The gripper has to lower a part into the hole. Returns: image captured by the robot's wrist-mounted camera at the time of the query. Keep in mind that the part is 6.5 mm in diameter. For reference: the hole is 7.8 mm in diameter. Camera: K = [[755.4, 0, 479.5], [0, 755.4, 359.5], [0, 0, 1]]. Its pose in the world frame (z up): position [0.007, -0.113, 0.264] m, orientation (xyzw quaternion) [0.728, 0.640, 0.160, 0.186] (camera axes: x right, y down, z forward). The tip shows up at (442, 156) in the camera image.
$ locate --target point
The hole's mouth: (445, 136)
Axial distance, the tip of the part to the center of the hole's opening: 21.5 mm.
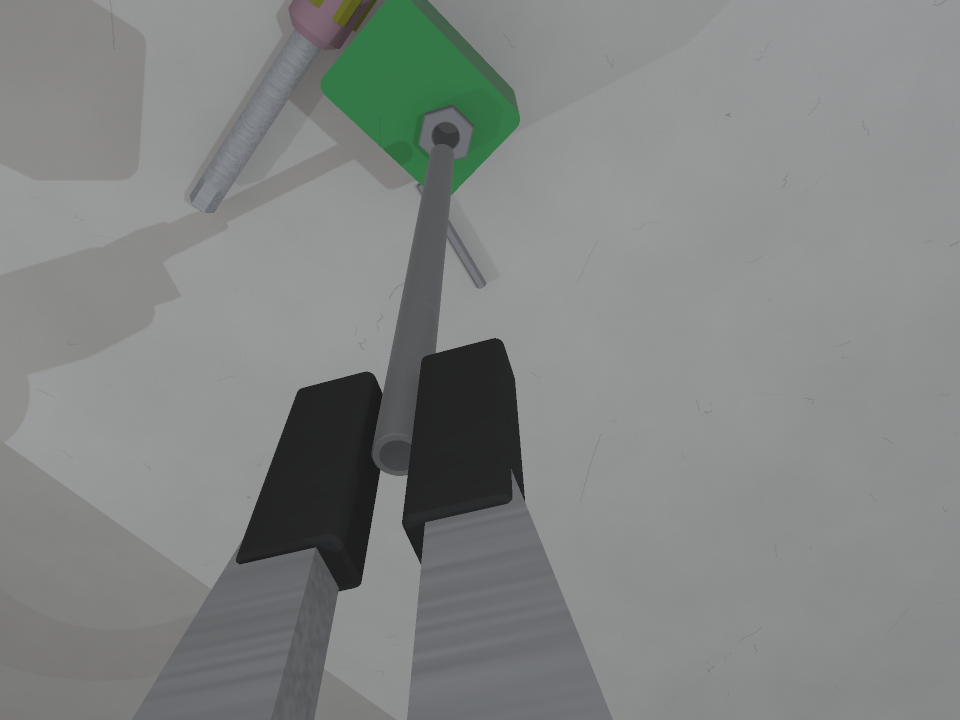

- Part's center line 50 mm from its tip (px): (431, 226)
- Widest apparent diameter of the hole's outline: 28 px
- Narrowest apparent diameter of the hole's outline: 27 px
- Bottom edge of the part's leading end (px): (442, 168)
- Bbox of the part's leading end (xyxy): [429, 143, 454, 168]
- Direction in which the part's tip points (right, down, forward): [0.00, -0.52, 0.86]
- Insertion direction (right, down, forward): [0.00, -0.48, 0.88]
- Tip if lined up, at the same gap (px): (442, 154)
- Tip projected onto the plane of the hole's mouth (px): (445, 138)
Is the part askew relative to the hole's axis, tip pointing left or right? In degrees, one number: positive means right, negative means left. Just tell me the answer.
0
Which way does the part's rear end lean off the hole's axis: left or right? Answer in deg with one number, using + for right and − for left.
0
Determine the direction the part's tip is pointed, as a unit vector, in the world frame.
[-0.05, 0.00, -1.00]
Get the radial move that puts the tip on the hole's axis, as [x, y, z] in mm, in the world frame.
[-0.5, 0.1, 0.0]
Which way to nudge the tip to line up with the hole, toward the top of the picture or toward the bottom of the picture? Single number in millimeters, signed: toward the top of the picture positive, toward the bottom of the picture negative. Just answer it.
0.5
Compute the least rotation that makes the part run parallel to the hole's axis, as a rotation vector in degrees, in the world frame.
[0, -3, 0]
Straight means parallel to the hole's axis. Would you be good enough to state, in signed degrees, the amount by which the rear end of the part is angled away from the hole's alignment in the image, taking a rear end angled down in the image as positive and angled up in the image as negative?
+3°
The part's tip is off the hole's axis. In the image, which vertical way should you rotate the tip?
Down
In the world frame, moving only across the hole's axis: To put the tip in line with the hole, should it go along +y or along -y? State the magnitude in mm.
+y, 0.1 mm
